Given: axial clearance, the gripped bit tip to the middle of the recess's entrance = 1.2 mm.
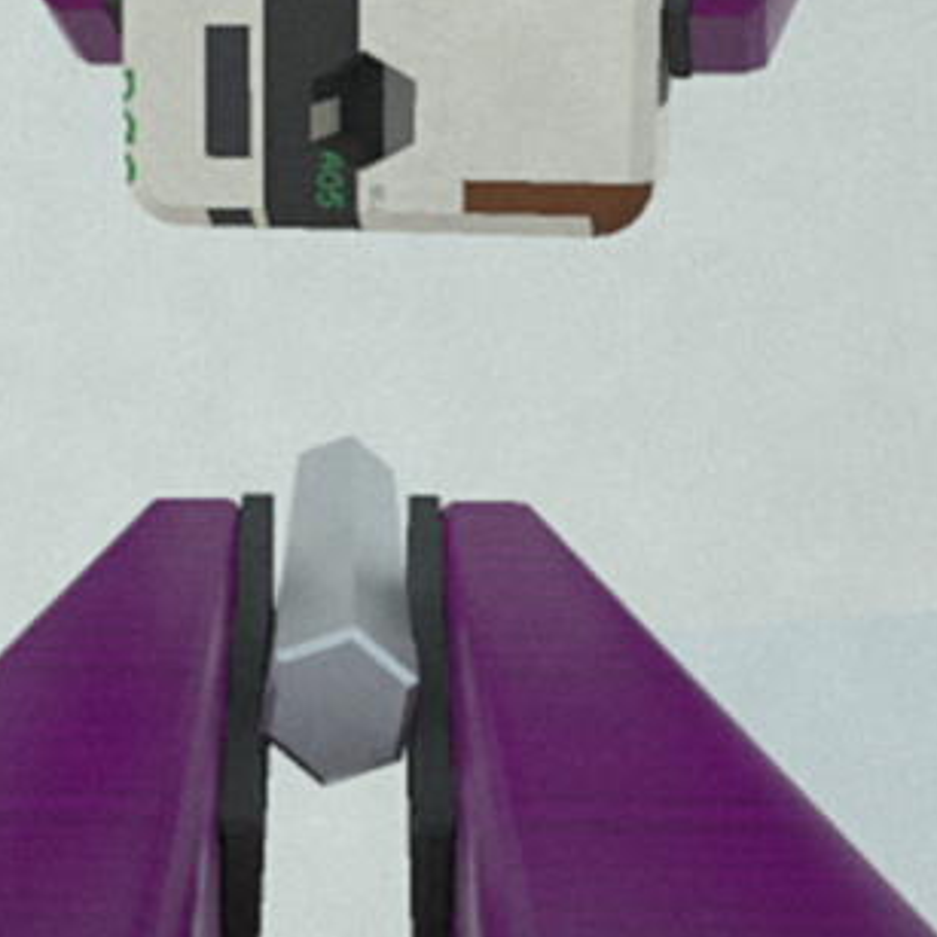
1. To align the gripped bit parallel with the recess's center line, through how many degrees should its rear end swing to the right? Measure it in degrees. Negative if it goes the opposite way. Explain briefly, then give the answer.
Leading end at (341, 487)
50 mm back along its center line: (339, 626)
If it were straight, that would be at (177, 662)
The difference has a component of 158.2 px to the right
At about 15.88 px/mm, that's 158.2 / 15.88 = 10.0 mm
Its rear end leans asin(10.0 / 50) = 12° that way, so its leading end points to the left
Answer: -12
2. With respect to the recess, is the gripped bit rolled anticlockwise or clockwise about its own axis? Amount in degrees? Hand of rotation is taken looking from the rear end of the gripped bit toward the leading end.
Clockwise, 10°
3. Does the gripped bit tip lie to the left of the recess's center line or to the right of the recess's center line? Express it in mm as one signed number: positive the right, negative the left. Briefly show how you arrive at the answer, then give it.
Leading end at (341, 487), recess at (363, 111)
Gap along the axis ≈ 1.2 mm
Pushed straight in, it lands at (344, 484)
Its miss has a component of 17.2 px to the left
Scale that way ≈ 12.2 px/mm
Offset = 17.2 / 12.2 = 1.4 mm
Answer: -1.4
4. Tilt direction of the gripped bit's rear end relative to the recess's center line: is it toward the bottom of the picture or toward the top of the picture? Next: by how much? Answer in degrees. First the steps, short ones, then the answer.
Leading end at (341, 487)
50 mm back along its center line: (339, 626)
If it were straight, that would be at (177, 662)
The difference has a component of 40.9 px toward the top of the picture
At about 15.73 px/mm, that's 40.9 / 15.73 = 2.6 mm
Its rear end leans asin(2.6 / 50) = 3° that way, so its leading end points toward the bottom of the picture
Answer: Up, 3°
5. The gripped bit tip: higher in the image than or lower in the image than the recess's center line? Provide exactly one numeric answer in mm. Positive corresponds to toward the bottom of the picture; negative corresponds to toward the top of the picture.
30.4
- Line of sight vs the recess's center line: 12°
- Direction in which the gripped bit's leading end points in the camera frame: [0.02, -0.13, 0.99]
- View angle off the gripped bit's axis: 10°
